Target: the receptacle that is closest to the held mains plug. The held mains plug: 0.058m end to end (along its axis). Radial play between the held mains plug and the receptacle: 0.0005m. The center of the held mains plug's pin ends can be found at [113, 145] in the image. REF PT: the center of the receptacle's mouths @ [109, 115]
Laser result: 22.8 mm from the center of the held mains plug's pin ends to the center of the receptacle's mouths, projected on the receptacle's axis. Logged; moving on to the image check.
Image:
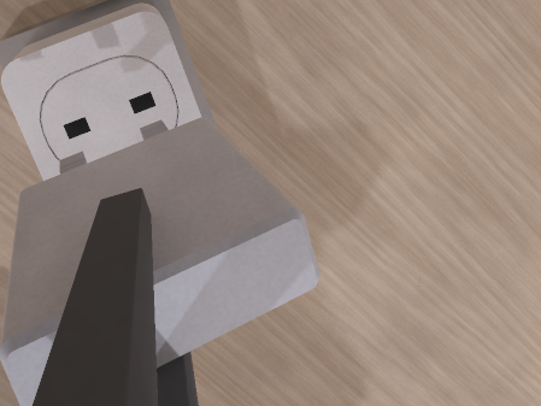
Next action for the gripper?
Swing the held mains plug's back end 8.8 deg to the left and 2.2 deg further from the camera, pivoting on its tip. Twist it 3.1 deg anticlockwise, as seen from its back end. Shift the held mains plug 1.5 mm to the left and 0.7 mm further from the camera. Then push it straight in.
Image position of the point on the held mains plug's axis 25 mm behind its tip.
[130, 193]
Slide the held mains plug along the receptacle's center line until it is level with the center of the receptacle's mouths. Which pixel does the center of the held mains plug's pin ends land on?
[114, 113]
